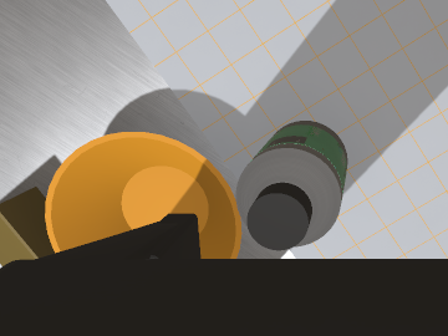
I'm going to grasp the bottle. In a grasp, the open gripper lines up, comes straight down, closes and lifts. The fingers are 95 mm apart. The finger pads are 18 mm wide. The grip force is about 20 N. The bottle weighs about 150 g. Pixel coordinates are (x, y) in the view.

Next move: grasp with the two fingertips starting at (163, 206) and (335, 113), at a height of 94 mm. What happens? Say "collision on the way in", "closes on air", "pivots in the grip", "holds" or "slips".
closes on air
